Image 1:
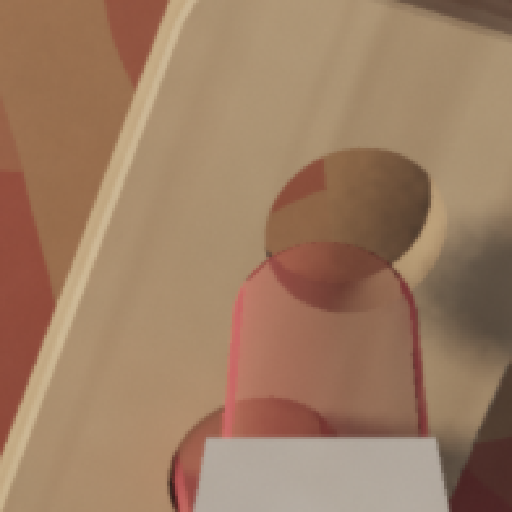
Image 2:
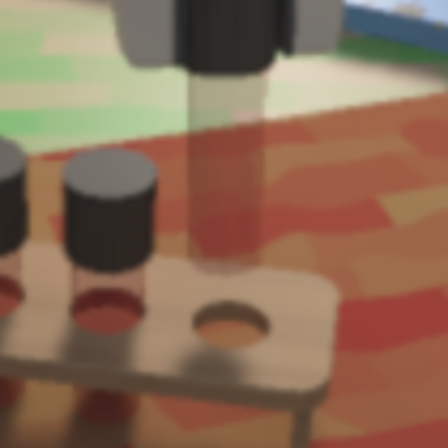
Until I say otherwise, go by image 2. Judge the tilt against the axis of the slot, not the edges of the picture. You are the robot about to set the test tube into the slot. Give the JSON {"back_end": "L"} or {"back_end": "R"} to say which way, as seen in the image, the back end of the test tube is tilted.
{"back_end": "L"}
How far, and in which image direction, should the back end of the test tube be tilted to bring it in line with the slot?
4° to the right
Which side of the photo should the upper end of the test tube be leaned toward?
The right.
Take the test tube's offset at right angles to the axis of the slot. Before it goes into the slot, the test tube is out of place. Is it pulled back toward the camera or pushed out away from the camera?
Pushed out
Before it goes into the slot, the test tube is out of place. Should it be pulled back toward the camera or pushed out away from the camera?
Pulled back
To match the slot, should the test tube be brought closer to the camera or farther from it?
Closer
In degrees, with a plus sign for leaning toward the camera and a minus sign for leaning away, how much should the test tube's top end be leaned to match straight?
+10°
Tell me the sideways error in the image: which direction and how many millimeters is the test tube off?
Left, 1.6 mm
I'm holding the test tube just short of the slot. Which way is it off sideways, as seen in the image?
Left.
